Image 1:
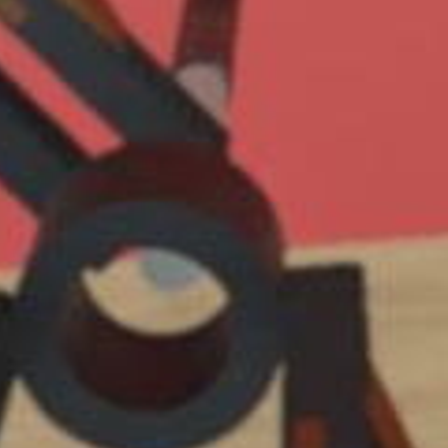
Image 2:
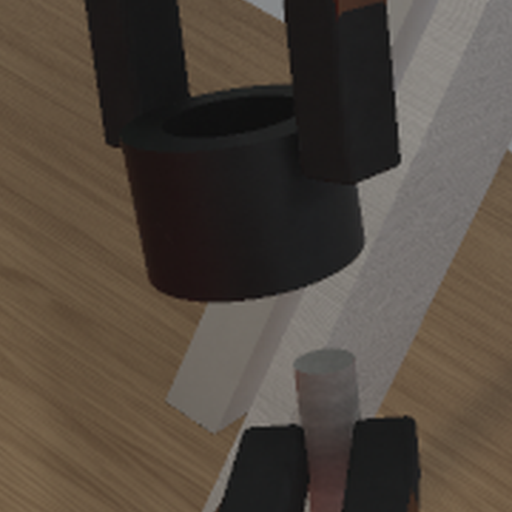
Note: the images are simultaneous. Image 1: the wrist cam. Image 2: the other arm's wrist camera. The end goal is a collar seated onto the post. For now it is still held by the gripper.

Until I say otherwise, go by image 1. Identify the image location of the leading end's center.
(161, 258)
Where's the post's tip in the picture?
(172, 261)
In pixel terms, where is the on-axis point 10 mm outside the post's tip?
(166, 301)
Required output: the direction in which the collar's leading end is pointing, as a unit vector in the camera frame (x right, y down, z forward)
[-0.02, -0.19, 0.98]
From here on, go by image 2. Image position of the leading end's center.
(257, 257)
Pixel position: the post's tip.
(324, 360)
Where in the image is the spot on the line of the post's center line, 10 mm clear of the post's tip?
(316, 288)
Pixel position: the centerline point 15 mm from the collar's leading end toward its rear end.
(237, 141)
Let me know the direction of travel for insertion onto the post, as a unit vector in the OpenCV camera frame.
[0.08, 0.96, 0.26]
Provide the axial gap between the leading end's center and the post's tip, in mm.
16.9 mm
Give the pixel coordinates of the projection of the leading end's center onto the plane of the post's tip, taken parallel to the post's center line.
(273, 384)
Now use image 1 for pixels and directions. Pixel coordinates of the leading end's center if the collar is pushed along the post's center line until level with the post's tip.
(172, 192)
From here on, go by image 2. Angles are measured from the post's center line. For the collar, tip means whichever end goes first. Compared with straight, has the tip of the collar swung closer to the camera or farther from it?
farther
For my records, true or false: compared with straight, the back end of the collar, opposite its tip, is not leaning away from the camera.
True
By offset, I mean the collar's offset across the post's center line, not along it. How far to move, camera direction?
5.3 mm away from the camera.
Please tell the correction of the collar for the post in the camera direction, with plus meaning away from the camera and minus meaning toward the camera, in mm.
+5.3 mm
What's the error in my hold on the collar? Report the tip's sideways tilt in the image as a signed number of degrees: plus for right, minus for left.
3°
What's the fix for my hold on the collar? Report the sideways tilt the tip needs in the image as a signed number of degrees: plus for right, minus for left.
-3°
